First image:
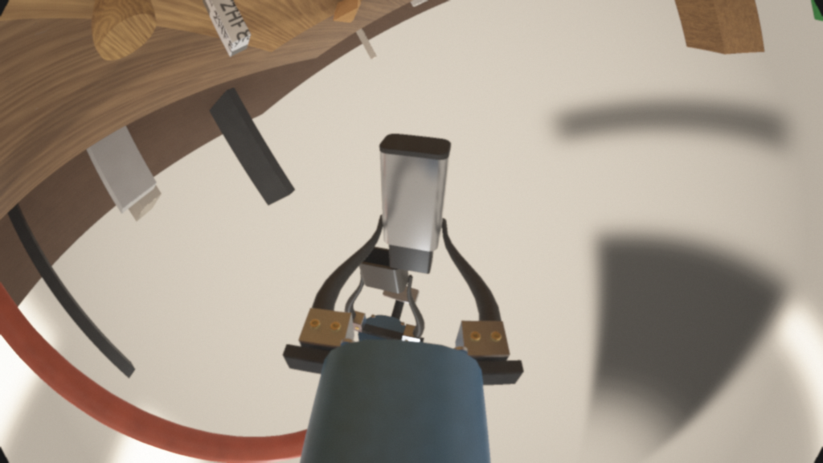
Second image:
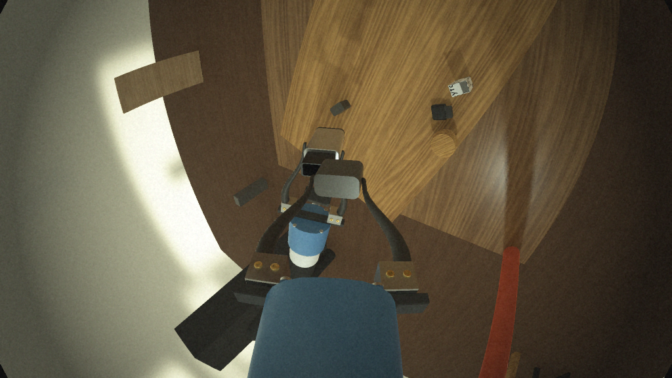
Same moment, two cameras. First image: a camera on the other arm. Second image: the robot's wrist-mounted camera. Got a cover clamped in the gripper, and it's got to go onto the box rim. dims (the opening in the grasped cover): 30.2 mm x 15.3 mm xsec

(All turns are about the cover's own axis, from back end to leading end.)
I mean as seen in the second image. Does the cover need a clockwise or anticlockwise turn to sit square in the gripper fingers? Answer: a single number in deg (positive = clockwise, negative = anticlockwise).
5.2

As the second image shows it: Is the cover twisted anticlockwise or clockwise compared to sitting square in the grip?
anticlockwise
